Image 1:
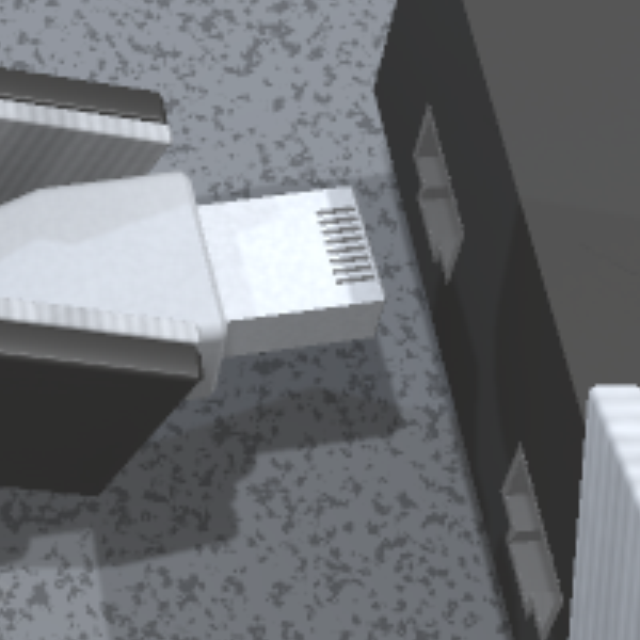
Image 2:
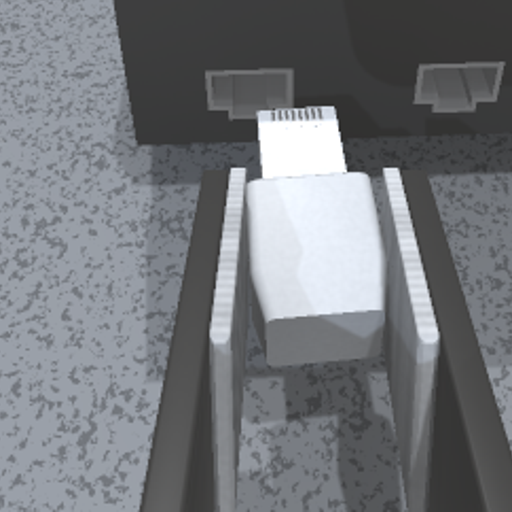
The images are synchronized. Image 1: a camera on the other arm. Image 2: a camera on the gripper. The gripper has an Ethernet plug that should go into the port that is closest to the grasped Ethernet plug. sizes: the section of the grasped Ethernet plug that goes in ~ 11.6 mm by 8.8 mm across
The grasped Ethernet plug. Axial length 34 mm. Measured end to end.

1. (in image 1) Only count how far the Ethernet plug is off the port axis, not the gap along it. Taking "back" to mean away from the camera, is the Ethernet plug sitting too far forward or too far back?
too far forward

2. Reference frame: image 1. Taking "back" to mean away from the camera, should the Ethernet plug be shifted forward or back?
back

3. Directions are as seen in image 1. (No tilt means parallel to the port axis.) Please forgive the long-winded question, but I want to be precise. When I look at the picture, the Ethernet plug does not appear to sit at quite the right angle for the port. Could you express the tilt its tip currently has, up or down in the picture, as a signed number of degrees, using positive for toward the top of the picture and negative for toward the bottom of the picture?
+2°

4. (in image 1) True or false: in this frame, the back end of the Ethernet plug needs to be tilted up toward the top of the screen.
True

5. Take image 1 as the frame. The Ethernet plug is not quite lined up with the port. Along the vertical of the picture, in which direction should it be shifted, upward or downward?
Upward

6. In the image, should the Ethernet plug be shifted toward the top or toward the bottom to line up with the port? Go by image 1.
Toward the top
